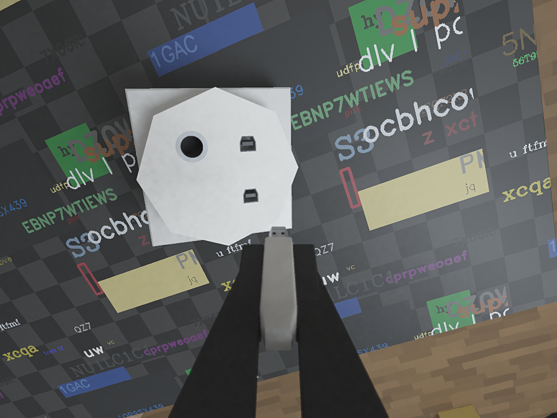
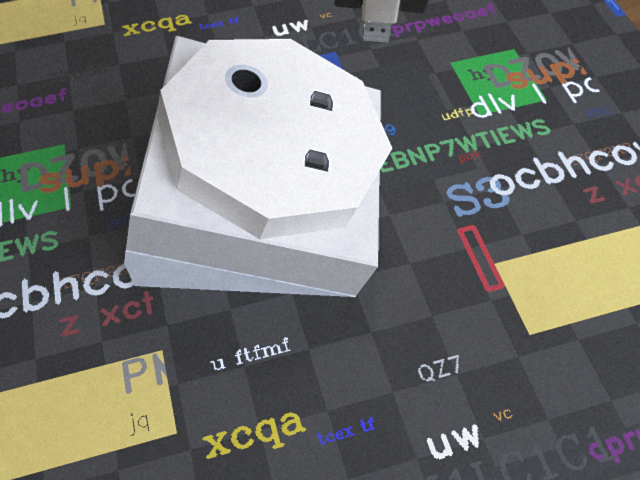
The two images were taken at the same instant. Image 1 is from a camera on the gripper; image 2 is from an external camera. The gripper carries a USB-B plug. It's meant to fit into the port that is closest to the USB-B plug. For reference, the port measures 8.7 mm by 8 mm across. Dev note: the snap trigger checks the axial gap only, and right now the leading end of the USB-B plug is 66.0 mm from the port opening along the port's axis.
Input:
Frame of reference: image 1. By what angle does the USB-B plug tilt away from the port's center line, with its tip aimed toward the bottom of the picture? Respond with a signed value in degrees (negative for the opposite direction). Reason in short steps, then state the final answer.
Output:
Tip at (278, 233)
50 mm back along its center line: (278, 330)
If it were straight, that would be at (326, 300)
The difference has a component of 27.5 px toward the bottom of the picture
At about 2.98 px/mm, that's 27.5 / 2.98 = 9.2 mm
Its tail end leans asin(9.2 / 50) = 11° that way, so its tip points toward the top of the picture
=> -11
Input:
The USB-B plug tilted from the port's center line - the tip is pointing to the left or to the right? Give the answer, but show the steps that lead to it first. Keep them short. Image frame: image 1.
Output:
Tip at (278, 233)
50 mm back along its center line: (278, 330)
If it were straight, that would be at (326, 300)
The difference has a component of 44.8 px to the left
At about 3.41 px/mm, that's 44.8 / 3.41 = 13.1 mm
Its tail end leans asin(13.1 / 50) = 15° that way, so its tip points to the right
=> right
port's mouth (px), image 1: (250, 195)
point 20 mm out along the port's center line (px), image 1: (257, 204)
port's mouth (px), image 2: (317, 160)
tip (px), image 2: (376, 32)
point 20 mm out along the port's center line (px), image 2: (332, 127)
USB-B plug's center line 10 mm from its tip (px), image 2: (379, 11)
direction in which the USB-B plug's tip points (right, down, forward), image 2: [-0.01, 0.38, 0.92]
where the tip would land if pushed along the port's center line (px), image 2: (317, 157)
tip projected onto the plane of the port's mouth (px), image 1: (250, 193)
